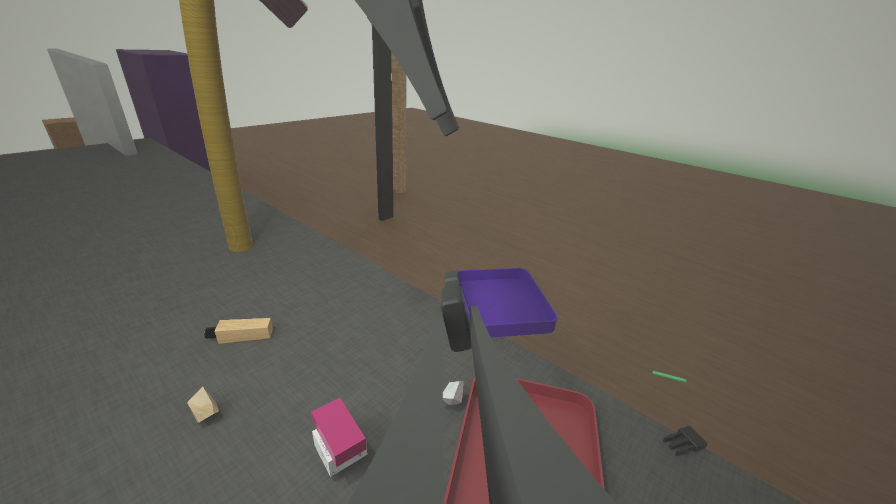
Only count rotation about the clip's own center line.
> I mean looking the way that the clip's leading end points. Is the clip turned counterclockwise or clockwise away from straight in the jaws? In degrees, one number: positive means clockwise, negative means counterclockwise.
-12

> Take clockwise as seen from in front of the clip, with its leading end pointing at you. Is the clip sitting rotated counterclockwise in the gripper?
No

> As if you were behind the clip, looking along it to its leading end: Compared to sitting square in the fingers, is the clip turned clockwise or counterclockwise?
Counterclockwise

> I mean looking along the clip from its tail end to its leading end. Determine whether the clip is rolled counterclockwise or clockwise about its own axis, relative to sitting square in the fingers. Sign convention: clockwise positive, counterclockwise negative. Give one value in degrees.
-12
